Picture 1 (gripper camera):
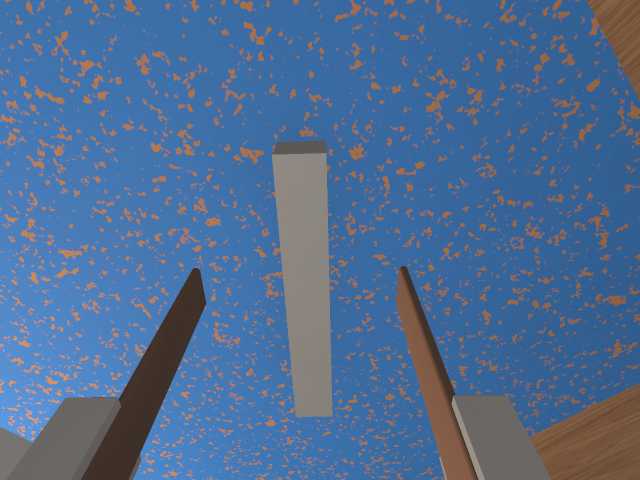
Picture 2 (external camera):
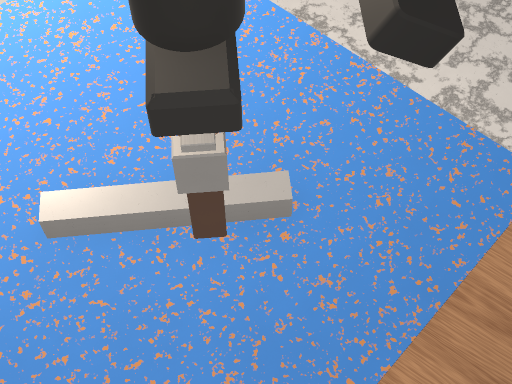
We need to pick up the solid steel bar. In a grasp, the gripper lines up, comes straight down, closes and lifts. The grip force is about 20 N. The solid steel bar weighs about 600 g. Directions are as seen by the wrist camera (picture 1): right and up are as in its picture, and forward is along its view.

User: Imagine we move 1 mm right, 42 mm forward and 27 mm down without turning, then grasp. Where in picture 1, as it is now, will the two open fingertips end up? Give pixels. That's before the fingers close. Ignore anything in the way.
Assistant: [229, 327] and [382, 325]

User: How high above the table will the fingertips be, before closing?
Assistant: 14 mm

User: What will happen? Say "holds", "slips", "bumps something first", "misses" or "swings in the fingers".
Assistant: holds

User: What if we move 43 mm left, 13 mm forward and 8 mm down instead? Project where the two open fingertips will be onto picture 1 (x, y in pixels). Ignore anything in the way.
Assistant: [121, 300] and [299, 299]

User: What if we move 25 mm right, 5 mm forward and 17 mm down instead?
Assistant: [262, 324] and [450, 323]

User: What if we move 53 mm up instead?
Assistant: [203, 162] and [397, 160]

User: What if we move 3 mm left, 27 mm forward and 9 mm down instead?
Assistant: [215, 297] and [380, 296]

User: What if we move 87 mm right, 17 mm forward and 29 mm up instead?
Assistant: [396, 221] and [572, 220]

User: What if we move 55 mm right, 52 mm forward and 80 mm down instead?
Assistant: [328, 415] and [474, 414]
